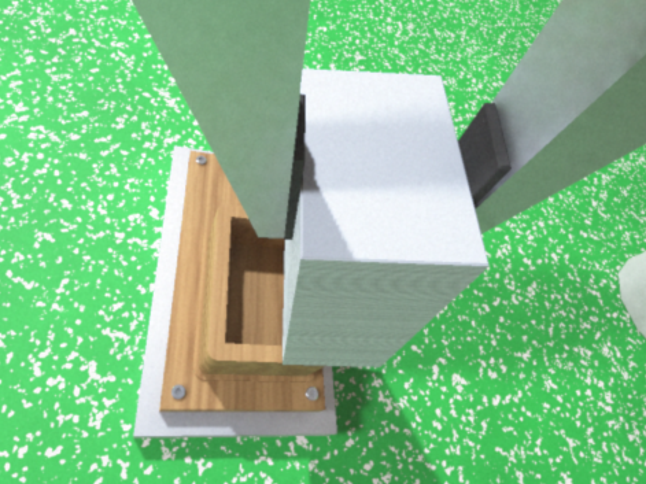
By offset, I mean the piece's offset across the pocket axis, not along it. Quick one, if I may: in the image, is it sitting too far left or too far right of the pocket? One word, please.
right

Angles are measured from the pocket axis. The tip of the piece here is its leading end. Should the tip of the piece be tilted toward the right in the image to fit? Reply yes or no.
no

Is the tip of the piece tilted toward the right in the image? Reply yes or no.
yes

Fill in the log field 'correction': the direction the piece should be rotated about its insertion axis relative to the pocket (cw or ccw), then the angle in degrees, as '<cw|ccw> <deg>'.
ccw 3

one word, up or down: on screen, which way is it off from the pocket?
down

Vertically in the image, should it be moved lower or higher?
Higher
